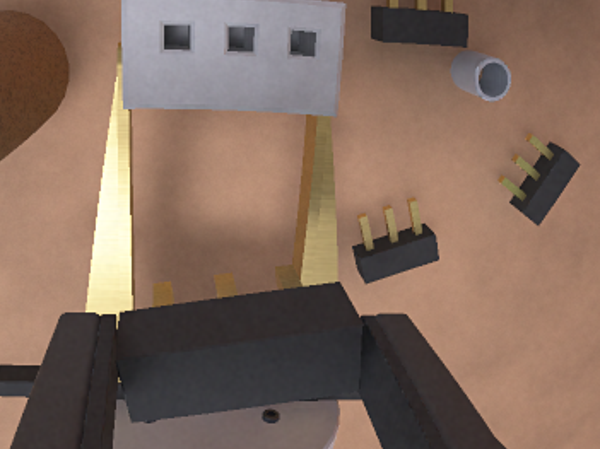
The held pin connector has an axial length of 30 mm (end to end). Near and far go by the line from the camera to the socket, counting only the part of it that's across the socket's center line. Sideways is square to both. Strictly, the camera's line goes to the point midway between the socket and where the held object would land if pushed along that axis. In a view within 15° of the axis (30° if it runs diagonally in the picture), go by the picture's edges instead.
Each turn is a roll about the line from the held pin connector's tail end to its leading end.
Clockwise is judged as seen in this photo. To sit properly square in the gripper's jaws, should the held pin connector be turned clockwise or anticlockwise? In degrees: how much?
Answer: 9 degrees clockwise

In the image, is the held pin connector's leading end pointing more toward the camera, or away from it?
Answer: away

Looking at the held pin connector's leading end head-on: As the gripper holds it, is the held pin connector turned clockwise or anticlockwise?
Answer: clockwise

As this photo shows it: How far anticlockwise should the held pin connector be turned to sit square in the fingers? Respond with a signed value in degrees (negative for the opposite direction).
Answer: -9
